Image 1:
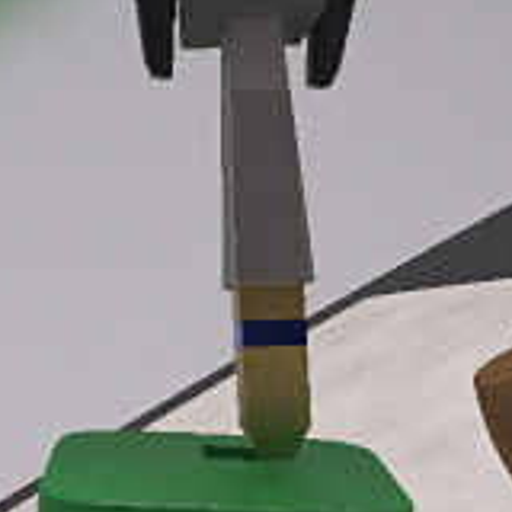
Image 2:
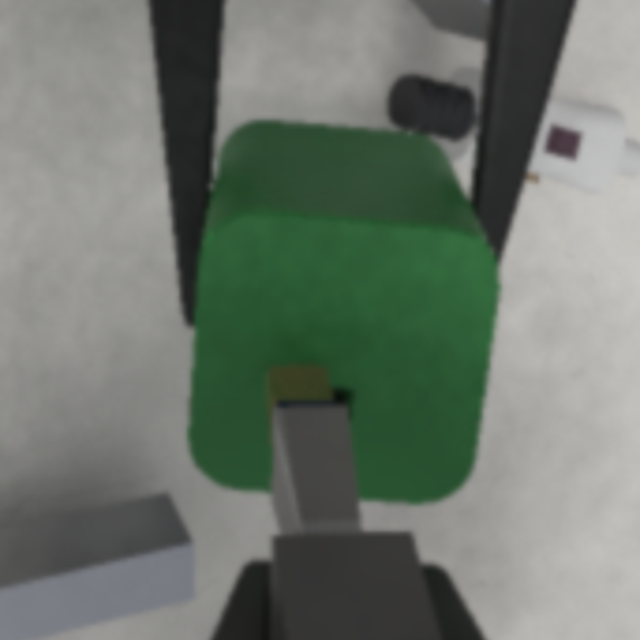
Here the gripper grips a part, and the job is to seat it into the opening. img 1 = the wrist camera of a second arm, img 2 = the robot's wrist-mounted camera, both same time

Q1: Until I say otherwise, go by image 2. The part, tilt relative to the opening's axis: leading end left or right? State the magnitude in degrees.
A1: left, 4.8°
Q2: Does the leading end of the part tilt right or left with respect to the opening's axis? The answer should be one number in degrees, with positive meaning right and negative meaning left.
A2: -4.8
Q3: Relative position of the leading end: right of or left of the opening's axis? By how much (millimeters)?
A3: left, 3 mm
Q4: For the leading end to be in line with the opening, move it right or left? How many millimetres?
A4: right, 3 mm
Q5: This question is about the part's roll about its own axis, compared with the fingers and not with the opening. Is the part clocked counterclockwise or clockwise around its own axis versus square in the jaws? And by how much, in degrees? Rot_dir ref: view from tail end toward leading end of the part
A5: clockwise, 0.4°
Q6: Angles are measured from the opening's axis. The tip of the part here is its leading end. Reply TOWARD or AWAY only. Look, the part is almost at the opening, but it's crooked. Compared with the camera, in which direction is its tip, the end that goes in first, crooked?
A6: TOWARD
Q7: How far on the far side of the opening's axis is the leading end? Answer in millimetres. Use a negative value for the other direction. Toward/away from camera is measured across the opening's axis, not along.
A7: -5
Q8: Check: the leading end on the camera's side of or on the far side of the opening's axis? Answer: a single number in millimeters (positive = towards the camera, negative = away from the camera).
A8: 5
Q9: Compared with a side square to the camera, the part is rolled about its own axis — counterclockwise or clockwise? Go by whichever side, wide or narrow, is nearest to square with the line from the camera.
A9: clockwise
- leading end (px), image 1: [276, 458]
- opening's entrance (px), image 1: [236, 453]
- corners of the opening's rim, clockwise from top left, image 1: [202, 445], [267, 448], [272, 461], [203, 458]
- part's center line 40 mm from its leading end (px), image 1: [249, 30]
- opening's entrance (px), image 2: [321, 414]
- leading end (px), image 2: [293, 377]
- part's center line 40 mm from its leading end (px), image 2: [337, 605]
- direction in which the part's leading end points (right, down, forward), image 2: [-0.06, -0.59, 0.81]
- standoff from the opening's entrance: 0 mm
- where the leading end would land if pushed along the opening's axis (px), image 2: [293, 375]
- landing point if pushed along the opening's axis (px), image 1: [275, 463]
